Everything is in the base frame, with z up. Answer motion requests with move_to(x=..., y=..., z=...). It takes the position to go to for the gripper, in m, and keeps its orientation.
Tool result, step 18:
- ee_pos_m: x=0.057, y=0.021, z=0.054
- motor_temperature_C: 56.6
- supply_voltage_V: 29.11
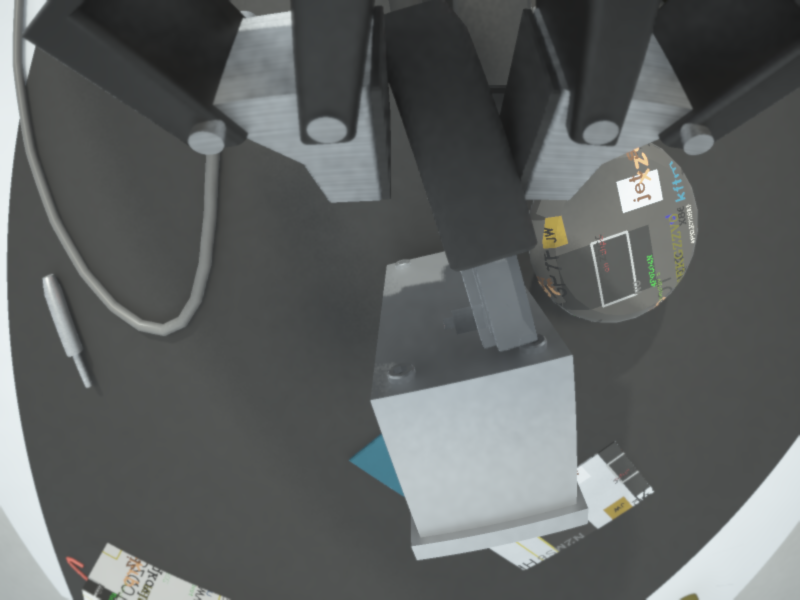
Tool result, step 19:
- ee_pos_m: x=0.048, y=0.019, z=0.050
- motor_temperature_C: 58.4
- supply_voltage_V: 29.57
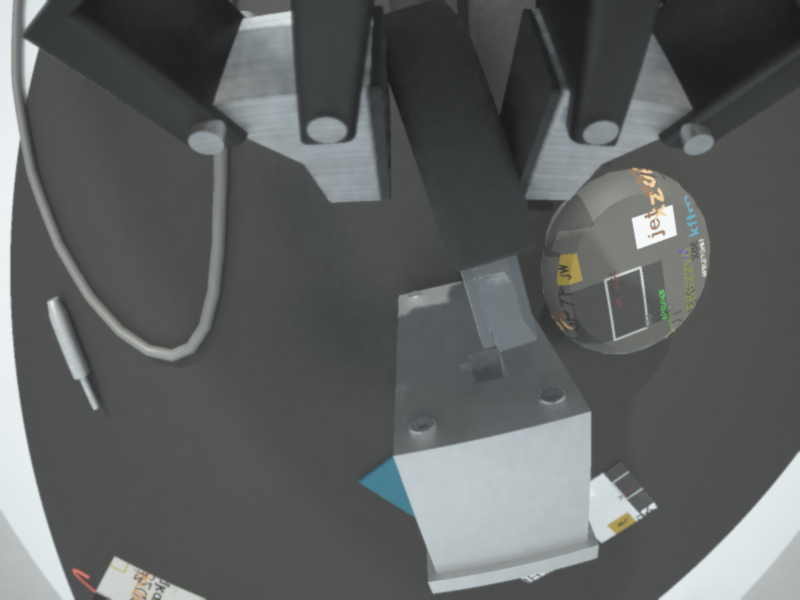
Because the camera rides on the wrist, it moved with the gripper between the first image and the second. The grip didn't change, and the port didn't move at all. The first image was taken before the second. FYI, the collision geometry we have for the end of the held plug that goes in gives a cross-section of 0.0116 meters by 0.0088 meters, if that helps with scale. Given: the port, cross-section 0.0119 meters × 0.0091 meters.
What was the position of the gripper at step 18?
x=0.057, y=0.021, z=0.054
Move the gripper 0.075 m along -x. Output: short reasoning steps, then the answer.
Now at x=0.048, y=0.019, z=0.050
Move by x=-0.075, y=0.000, z=0.000
x: 0.048 - 0.075 = -0.027
y: 0.019 + 0.000 = 0.019
z: 0.050 + 0.000 = 0.050
Answer: move_to(x=-0.027, y=0.019, z=0.050)
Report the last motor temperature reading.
58.4 C
